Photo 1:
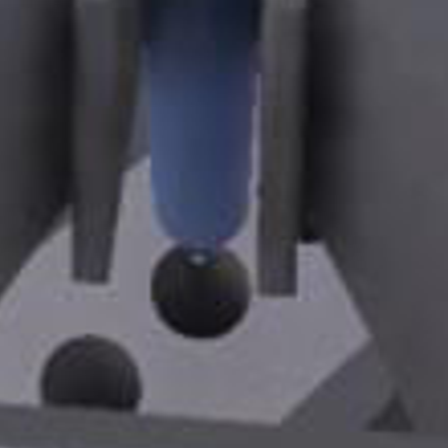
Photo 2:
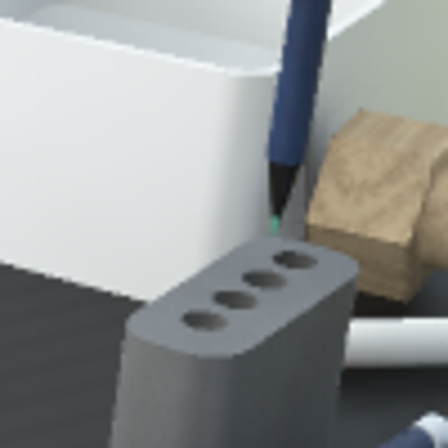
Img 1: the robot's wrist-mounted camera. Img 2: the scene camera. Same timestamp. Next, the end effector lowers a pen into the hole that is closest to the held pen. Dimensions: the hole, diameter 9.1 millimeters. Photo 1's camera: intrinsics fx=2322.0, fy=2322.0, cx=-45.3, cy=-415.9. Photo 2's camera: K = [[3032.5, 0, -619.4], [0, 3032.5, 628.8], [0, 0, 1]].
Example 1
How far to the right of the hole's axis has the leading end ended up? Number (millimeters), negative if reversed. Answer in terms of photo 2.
0.0
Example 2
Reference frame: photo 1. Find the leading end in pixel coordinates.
(201, 258)
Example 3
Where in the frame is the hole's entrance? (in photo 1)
(200, 289)
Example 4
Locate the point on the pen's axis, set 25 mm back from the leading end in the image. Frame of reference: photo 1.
(201, 167)
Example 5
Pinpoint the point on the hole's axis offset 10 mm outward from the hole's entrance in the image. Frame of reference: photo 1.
(200, 258)
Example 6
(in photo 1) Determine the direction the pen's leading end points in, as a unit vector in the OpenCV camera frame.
[0.09, 0.52, 0.85]
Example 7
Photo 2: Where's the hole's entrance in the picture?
(265, 279)
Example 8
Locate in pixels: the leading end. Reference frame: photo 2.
(273, 235)
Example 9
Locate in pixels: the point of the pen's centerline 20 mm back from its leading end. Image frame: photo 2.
(288, 139)
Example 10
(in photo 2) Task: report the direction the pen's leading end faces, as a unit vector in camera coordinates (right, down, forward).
[0.00, 0.87, 0.50]
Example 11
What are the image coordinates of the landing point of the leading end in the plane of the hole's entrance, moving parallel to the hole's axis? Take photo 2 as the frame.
(265, 279)
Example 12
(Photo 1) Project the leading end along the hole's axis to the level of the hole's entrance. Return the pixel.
(201, 288)
